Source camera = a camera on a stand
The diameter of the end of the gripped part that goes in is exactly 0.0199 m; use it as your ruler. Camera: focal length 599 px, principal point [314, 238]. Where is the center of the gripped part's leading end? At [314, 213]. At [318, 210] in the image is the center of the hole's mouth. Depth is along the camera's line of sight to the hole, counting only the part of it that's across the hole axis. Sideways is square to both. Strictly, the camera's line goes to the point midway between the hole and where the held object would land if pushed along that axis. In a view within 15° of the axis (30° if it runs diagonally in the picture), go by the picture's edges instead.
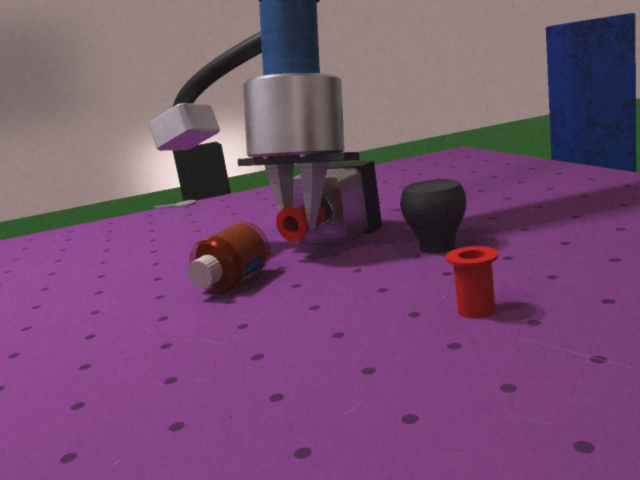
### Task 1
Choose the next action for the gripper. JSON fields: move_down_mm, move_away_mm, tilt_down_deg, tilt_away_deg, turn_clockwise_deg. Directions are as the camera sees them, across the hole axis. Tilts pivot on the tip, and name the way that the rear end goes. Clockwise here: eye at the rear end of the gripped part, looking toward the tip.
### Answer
{"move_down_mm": 0.0, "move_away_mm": 0.0, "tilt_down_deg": 0, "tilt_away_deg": 0, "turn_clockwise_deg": 0}
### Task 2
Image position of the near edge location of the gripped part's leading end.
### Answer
[323, 208]
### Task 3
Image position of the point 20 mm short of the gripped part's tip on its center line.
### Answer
[300, 220]
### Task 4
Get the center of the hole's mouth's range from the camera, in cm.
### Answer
47.7 cm
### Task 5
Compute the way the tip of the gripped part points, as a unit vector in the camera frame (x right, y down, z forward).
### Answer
[0.54, -0.31, 0.78]
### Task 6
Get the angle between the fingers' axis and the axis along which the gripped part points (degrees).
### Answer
100.5
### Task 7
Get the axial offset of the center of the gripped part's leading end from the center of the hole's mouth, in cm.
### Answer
0.62
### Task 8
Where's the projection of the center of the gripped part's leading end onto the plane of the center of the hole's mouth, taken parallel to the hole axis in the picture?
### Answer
[318, 210]
